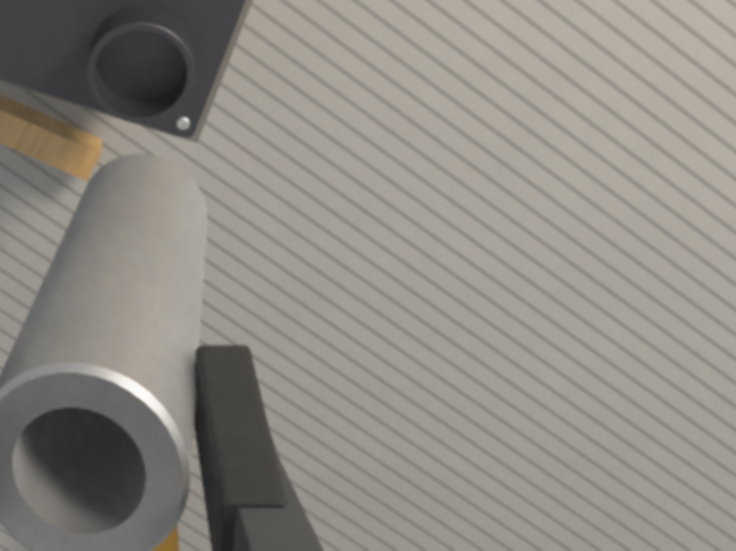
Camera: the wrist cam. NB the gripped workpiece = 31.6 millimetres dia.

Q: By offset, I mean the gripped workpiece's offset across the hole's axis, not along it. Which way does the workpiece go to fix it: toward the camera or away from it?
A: Toward the camera, 3 mm.
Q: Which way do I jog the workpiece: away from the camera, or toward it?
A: toward
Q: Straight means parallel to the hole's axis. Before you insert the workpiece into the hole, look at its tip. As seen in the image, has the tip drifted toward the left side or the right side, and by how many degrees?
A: The right side, 6 degrees
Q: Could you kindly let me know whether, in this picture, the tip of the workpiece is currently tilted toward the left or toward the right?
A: The tip is tilted toward the right.
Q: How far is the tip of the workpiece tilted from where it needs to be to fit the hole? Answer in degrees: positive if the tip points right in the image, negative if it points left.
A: +6°
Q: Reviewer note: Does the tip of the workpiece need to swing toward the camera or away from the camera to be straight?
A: The tip needs to swing 9° toward the camera.
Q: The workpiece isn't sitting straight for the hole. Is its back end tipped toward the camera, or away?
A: Toward
